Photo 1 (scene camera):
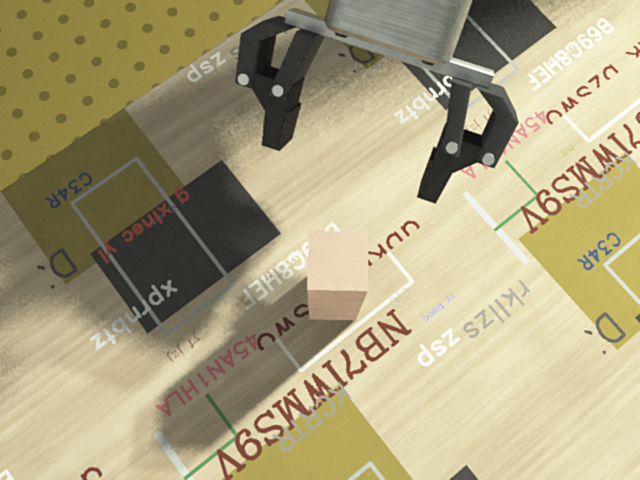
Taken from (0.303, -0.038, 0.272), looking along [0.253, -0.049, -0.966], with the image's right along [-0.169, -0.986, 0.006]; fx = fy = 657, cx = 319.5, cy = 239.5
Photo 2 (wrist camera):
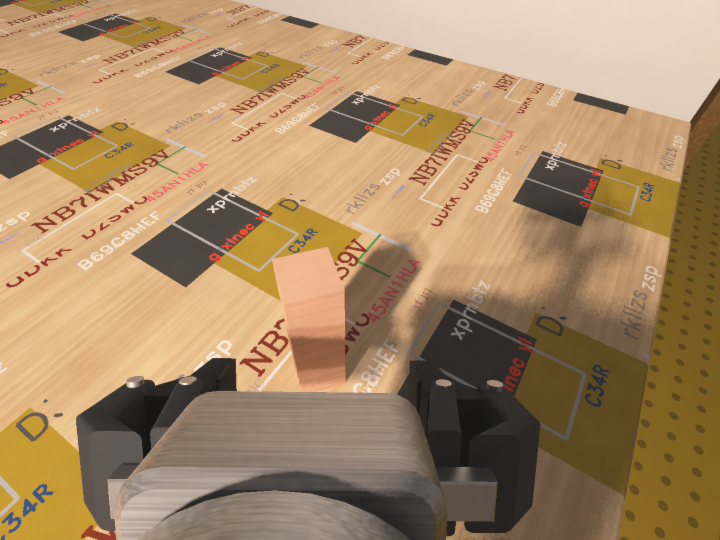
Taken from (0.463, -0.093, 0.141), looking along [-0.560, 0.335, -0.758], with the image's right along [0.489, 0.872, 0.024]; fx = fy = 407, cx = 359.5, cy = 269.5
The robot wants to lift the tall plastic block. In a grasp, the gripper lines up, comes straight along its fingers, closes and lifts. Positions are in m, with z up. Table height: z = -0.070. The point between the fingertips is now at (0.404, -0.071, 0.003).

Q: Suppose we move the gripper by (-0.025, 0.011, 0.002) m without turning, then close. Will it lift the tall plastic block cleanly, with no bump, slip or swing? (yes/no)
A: no
